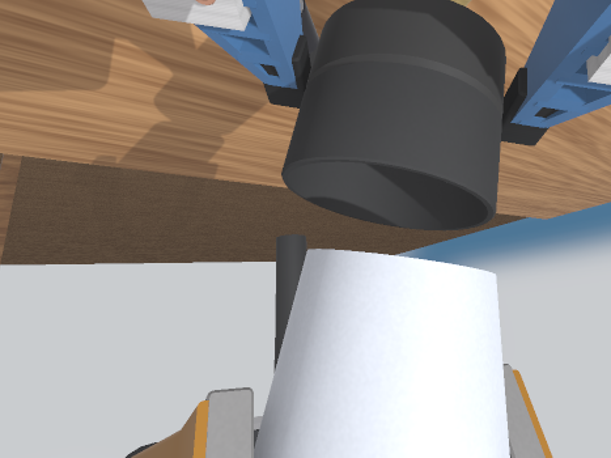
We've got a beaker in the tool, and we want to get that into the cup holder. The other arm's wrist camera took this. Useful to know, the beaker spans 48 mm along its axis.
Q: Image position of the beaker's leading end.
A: (399, 263)
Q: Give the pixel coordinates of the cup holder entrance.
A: (384, 201)
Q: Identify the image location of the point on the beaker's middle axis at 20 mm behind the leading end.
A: (389, 366)
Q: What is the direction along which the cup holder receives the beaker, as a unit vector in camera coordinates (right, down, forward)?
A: [0.19, -0.90, 0.39]
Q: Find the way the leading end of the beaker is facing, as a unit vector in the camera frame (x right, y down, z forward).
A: [0.13, -0.94, 0.32]
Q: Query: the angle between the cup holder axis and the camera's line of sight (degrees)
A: 74.2
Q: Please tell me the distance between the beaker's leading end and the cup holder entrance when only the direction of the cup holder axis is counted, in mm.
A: 12
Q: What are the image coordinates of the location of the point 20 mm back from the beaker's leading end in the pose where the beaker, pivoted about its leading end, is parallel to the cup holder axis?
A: (383, 366)
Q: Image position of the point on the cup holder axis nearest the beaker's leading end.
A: (375, 256)
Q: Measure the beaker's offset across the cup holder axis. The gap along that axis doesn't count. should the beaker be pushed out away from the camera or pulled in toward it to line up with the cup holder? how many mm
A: pulled in toward the camera, 4 mm
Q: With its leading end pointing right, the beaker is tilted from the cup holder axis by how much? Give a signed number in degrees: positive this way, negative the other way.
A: -3.4
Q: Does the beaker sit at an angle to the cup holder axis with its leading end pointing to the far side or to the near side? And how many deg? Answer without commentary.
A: 4.5° to the near side
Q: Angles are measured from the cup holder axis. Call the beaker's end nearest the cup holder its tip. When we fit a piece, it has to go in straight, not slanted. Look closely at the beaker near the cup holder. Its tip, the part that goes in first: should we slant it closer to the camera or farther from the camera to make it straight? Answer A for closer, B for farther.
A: B
